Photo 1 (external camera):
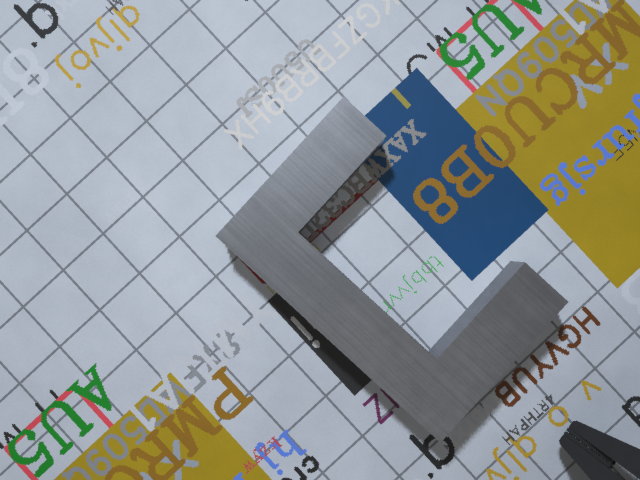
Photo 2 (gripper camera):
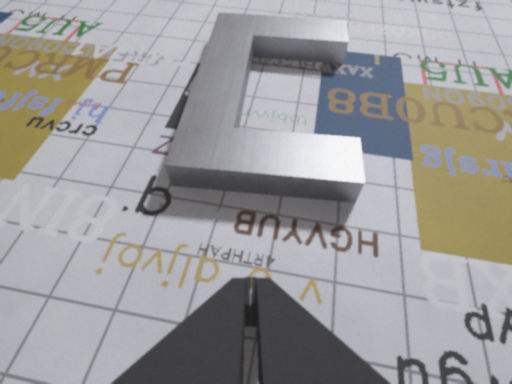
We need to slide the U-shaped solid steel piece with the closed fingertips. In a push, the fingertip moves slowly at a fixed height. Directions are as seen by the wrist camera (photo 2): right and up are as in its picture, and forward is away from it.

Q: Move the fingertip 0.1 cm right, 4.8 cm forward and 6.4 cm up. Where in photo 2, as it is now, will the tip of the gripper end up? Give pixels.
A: [255, 139]

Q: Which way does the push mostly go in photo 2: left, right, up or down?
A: up

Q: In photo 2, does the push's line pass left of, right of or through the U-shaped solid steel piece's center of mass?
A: Through it

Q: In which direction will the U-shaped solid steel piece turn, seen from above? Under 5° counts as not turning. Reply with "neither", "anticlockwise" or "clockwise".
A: neither

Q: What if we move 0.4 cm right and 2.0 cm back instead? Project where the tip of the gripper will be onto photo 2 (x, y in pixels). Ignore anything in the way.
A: [262, 303]

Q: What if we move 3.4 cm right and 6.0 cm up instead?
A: [337, 131]
